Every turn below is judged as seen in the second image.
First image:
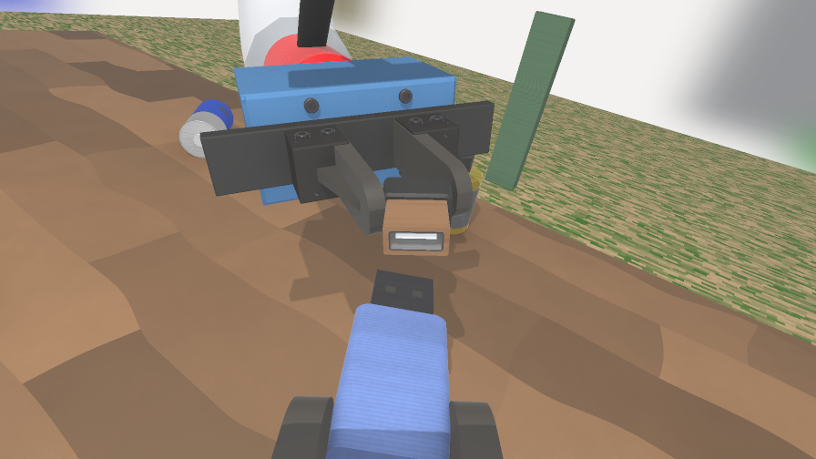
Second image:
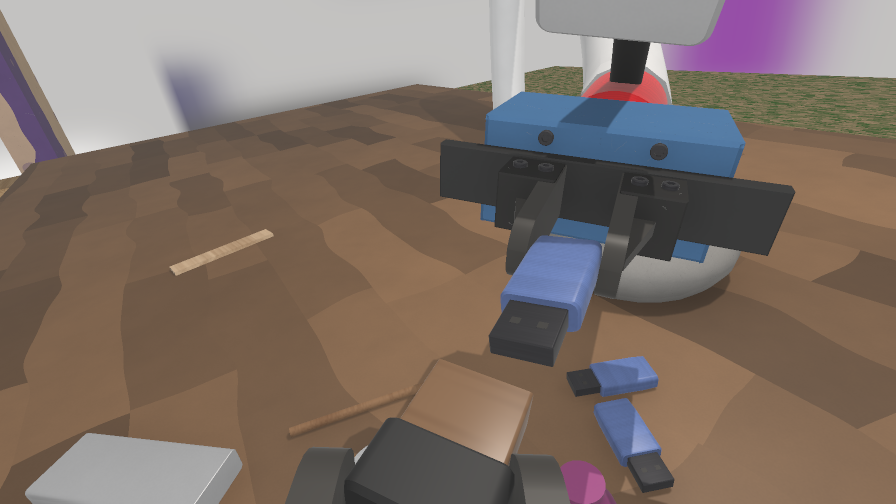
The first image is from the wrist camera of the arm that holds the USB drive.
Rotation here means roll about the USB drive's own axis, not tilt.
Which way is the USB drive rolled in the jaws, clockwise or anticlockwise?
anticlockwise
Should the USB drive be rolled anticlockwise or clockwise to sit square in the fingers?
clockwise
